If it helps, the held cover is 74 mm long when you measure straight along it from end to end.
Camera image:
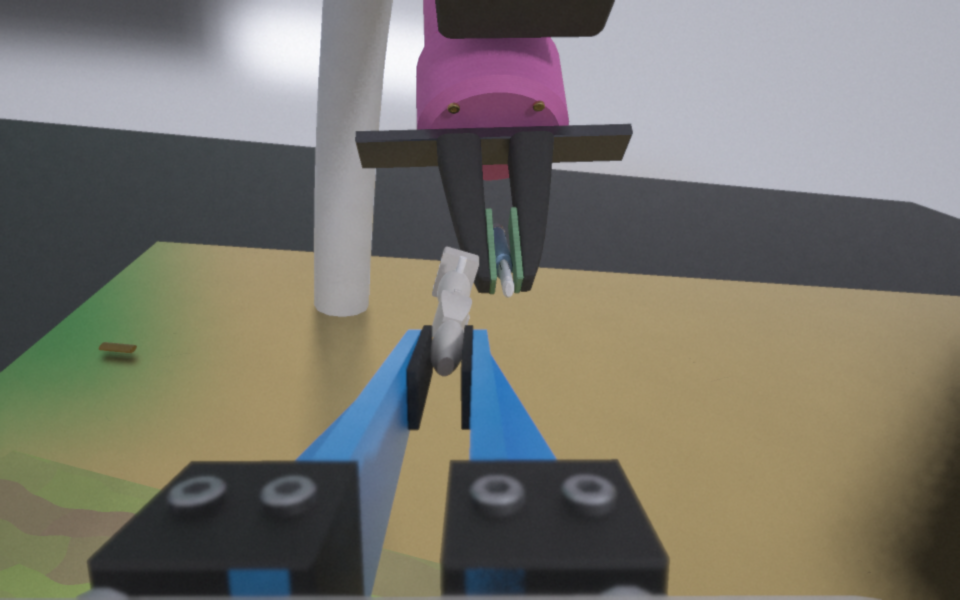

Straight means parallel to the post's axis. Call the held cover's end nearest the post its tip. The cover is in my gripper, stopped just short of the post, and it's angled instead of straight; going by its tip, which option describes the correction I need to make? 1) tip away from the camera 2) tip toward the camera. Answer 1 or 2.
2
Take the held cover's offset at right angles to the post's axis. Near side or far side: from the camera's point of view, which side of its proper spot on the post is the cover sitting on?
Near side
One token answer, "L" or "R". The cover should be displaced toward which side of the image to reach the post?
R
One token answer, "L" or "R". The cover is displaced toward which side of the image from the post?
L
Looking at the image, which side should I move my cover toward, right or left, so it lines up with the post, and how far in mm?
Right, 17.8 mm
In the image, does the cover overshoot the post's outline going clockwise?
Yes.
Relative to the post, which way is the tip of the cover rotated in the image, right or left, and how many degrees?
Right, 2 degrees
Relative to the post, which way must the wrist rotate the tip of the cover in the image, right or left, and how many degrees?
Left, 2 degrees
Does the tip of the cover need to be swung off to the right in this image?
No.
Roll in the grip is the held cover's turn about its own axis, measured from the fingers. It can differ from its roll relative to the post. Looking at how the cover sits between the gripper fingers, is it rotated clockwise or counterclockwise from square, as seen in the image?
Clockwise
